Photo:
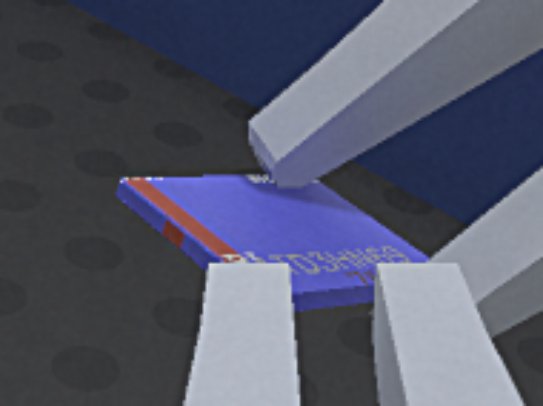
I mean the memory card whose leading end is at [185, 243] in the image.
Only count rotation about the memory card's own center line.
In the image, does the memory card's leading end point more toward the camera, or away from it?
Toward

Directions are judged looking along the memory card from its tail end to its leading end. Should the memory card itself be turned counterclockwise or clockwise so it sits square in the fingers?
Counterclockwise

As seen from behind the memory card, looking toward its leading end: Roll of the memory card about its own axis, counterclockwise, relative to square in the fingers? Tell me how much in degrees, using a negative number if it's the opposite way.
-19

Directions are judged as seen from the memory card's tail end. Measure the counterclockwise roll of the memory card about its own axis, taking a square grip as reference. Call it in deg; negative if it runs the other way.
-19

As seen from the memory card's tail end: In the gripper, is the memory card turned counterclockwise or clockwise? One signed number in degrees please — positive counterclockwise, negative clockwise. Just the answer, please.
-19
